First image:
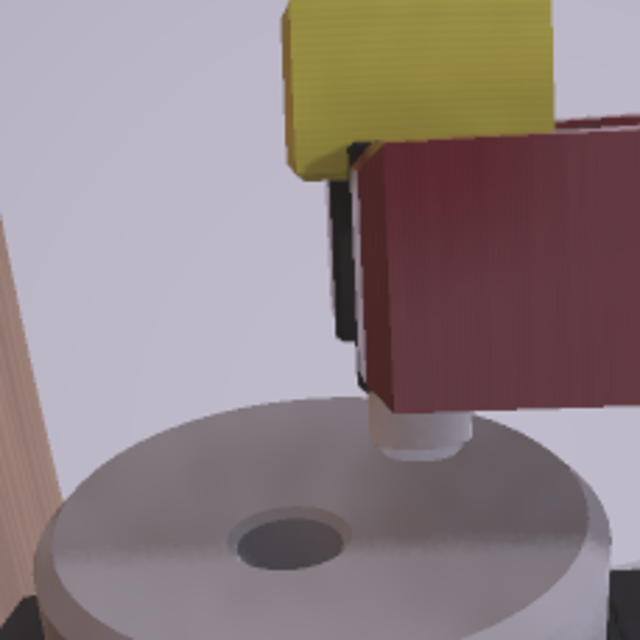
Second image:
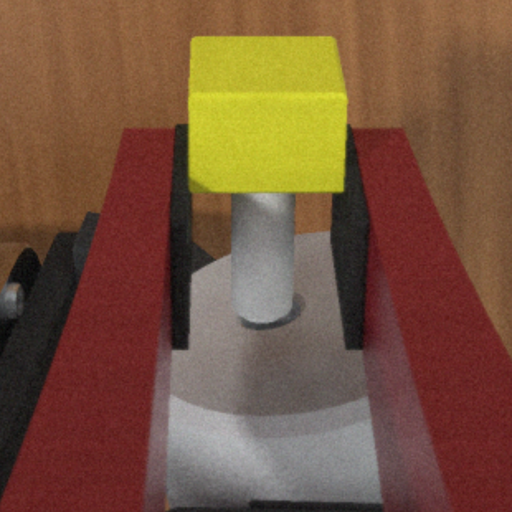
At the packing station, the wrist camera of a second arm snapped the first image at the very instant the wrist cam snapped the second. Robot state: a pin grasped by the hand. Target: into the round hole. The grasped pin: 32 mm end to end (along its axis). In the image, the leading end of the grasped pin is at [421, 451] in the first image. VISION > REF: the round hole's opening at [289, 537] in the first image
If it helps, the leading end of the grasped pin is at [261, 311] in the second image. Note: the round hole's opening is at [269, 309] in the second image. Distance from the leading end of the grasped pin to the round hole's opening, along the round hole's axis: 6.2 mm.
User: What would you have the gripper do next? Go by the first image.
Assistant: Tilt the pin's tail end 12° closer to the camera, pivoting on its leading end. Shift the pin 10 mm left and 1 mm closer to the camera. Then slide it straight in.
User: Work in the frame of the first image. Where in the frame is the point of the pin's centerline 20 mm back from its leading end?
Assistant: [411, 175]
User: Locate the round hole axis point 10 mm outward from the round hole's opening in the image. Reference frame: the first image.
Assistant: [279, 415]
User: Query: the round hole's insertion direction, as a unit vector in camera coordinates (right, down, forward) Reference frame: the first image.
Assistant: [0.01, 0.89, 0.45]
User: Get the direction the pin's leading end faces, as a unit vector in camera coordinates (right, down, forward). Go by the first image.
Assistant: [0.03, 0.96, 0.26]
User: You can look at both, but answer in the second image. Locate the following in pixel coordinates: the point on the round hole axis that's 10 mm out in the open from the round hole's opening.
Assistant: [254, 243]
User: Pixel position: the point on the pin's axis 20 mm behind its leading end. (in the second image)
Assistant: [264, 163]
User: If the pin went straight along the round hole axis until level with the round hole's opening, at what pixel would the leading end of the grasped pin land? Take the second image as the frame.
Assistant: [271, 353]
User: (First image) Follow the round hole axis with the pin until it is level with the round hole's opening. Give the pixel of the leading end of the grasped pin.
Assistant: [423, 525]
